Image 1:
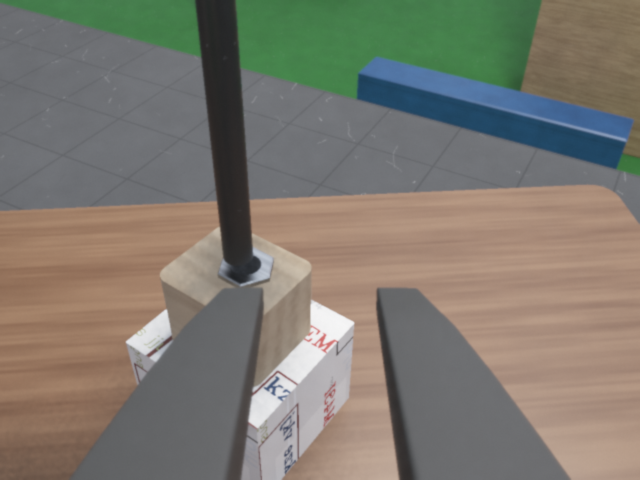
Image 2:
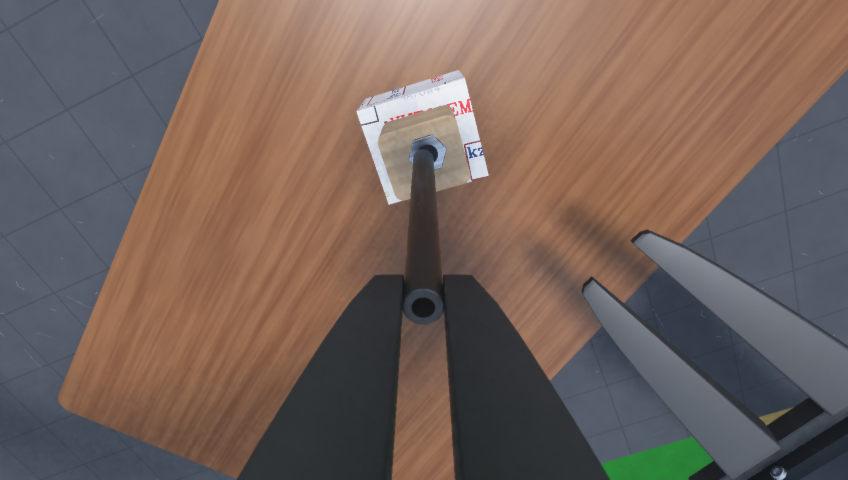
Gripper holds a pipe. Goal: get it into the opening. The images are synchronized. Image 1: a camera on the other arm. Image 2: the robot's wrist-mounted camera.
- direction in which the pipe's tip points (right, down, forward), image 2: [0.00, -0.42, 0.91]
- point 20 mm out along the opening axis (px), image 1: (241, 212)
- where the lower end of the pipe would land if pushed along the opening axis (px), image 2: (423, 157)
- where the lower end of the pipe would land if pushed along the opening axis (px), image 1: (238, 262)
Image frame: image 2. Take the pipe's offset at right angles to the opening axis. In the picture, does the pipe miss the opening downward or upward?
It misses downward in the picture.
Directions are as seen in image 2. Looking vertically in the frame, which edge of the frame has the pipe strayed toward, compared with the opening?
The bottom edge
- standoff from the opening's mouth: 3.0 mm
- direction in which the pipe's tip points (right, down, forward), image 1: [-0.02, 0.76, 0.65]
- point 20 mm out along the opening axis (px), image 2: (428, 167)
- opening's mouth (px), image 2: (427, 154)
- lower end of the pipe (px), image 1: (238, 255)
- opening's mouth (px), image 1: (245, 264)
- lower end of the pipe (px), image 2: (423, 159)
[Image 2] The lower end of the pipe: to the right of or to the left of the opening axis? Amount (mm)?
1.9 mm left
